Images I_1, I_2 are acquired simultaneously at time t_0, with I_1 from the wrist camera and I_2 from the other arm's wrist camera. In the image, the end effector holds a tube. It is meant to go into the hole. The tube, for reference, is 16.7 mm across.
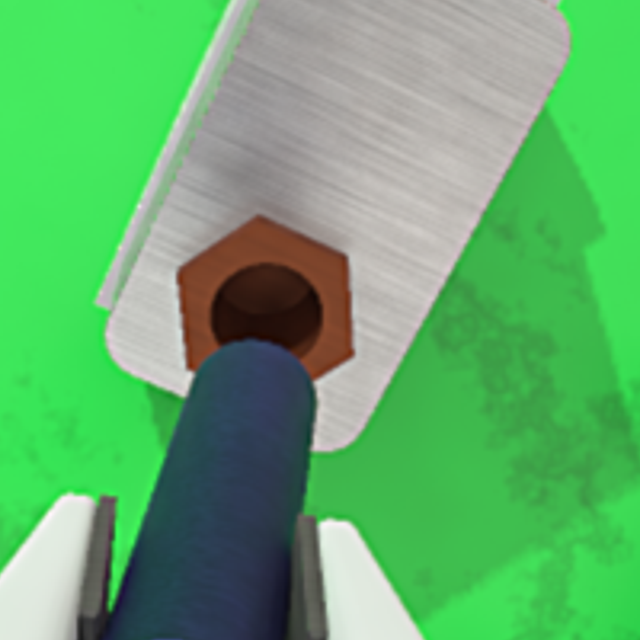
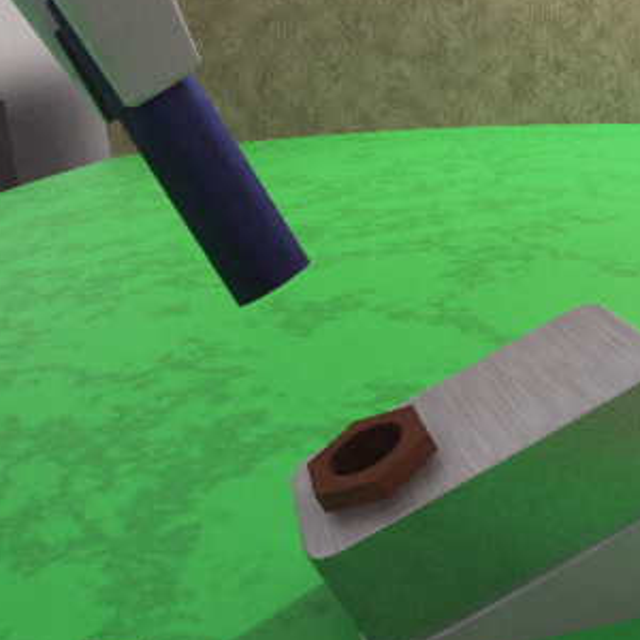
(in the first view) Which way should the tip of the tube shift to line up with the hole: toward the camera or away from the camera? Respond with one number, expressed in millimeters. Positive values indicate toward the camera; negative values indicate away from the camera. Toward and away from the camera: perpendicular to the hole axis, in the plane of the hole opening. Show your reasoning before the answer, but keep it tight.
The first view: tip at [252, 402], hole at [266, 317]
The second view: tip at [274, 283], hole at [364, 448]
Let g be the gap along the axis, d the offset away from the first view's camera, and s the offset to the right in the first view
s ≈ -2.3 mm
In the first view it looks 10.8 mm out along the axis: 0.34 g + 0.94 d + 0.01 s = 10.8
In the second view it looks 37.0 mm out along the axis: 0.9 g - 0.17 d - 0.39 s = 37.0
Solving: g = 39.6 mm, d = -2.8 mm
=> -2.8
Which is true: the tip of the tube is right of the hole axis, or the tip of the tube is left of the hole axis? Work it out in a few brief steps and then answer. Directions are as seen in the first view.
Tip at [252, 402], hole at [266, 317]
Gap along the axis ≈ 39.5 mm
Pushed straight in, it lands at [251, 301]
Its miss has a component of 14.7 px left
Scale that way ≈ 6.52 px/mm
Offset = 14.7 / 6.52 = 2.3 mm
=> Left
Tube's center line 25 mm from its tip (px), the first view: [232, 487]
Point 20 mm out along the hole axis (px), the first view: [268, 364]
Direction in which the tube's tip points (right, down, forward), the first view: [0.10, -0.49, 0.87]
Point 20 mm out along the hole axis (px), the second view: [318, 371]
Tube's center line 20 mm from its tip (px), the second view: [219, 197]
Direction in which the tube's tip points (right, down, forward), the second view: [0.50, 0.79, 0.35]
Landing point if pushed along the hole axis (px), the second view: [367, 439]
